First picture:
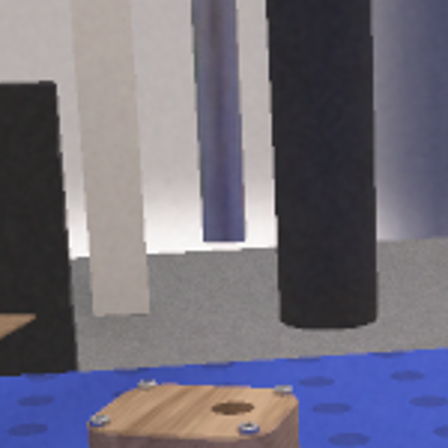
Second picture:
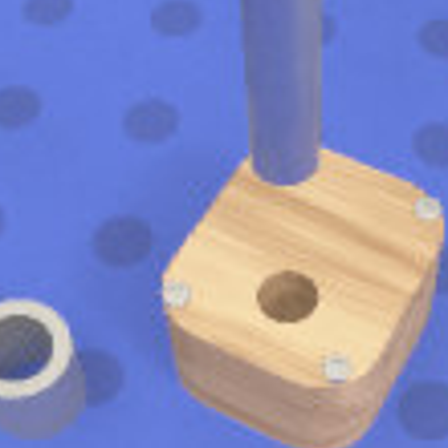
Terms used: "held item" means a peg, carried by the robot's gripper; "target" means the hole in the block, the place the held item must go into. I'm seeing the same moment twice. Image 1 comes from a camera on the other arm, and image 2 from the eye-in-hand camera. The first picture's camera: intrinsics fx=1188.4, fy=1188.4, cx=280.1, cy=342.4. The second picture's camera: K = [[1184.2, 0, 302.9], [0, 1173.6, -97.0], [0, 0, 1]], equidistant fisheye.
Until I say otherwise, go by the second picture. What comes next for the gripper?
It's lined up and straight, so push it straight in.
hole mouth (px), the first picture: [232, 408]
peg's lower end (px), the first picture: [224, 240]
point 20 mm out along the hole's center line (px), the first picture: [229, 334]
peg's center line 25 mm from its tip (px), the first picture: [220, 141]
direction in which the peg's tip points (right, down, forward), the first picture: [0.04, 0.97, 0.24]
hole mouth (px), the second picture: [287, 297]
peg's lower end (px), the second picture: [284, 157]
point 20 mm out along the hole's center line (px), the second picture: [286, 241]
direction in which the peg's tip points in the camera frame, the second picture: [0.00, 0.75, 0.66]
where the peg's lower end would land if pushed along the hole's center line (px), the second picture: [287, 297]
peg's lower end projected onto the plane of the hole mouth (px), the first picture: [232, 408]
